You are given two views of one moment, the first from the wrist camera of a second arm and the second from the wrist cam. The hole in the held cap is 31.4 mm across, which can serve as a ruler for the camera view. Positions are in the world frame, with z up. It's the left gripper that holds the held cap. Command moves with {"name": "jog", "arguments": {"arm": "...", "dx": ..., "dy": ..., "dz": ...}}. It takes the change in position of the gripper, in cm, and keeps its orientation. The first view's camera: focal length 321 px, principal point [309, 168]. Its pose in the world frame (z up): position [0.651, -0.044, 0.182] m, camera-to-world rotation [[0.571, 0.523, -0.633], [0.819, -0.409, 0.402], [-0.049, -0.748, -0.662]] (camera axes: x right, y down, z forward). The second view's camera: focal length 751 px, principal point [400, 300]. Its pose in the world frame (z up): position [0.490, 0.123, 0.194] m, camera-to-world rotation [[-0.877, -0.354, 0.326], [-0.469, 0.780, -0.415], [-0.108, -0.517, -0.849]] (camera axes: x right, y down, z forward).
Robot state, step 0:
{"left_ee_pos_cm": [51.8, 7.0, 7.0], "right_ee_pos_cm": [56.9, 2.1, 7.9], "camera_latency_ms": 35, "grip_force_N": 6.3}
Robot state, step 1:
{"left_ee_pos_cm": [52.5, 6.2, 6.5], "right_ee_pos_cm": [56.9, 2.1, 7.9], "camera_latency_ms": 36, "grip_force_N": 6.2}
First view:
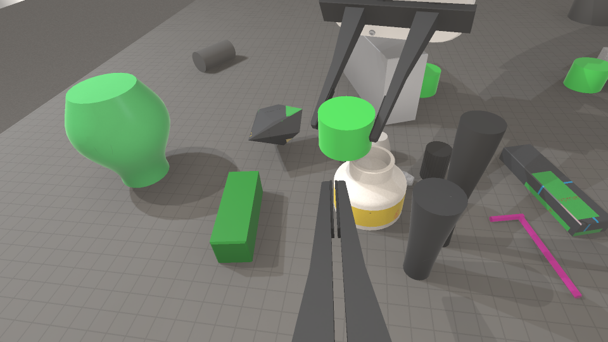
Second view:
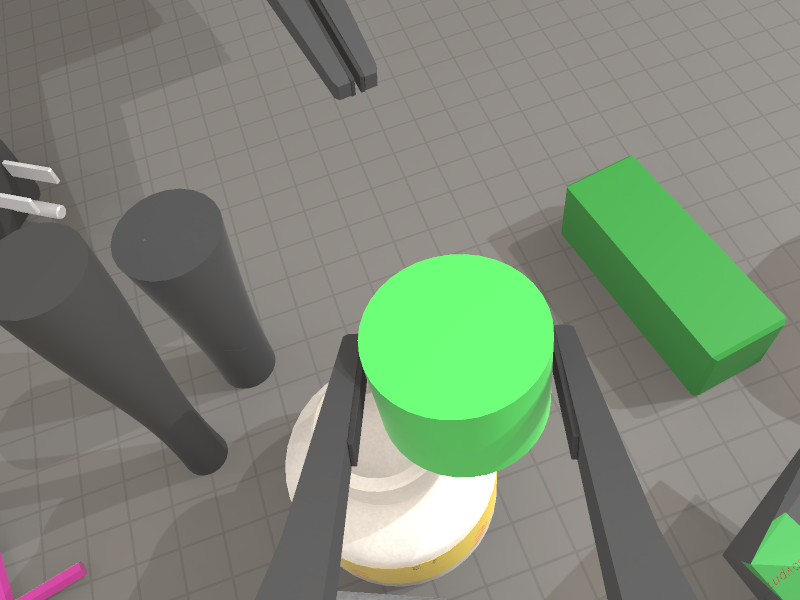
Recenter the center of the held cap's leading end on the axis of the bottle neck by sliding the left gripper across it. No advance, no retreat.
{"name": "jog", "arguments": {"arm": "left", "dx": 1.6, "dy": 1.0, "dz": 0.0}}
